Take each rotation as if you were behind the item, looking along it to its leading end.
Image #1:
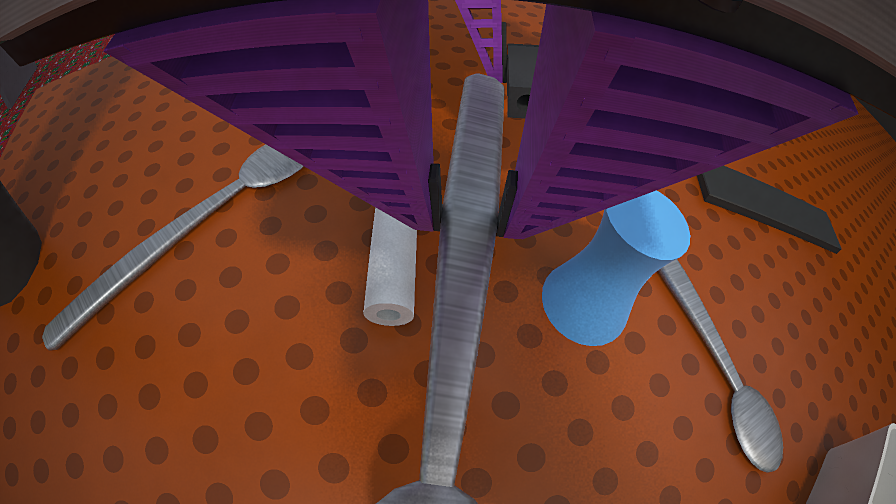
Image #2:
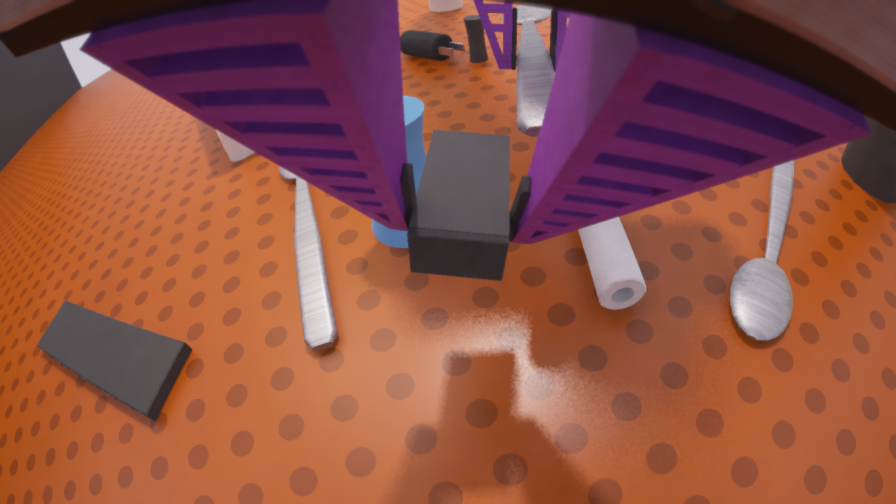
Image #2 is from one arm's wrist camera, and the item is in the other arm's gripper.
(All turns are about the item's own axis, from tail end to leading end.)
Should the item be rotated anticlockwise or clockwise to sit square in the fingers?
Anticlockwise
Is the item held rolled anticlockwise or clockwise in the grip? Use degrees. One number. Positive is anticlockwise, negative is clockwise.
-12
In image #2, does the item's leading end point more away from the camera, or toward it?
Toward
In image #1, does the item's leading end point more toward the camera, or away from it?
Away
